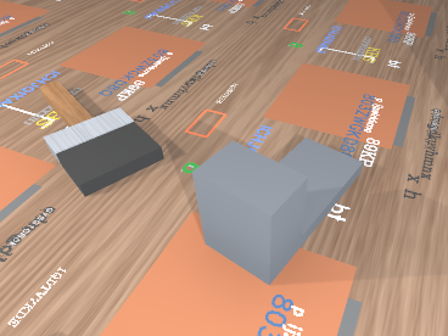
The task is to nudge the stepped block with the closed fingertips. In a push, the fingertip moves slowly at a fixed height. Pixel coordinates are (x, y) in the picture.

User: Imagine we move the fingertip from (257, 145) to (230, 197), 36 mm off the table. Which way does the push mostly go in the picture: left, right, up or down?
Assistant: down

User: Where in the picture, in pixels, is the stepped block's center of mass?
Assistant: (270, 203)

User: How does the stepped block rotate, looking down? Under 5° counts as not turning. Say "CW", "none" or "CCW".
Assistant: CCW
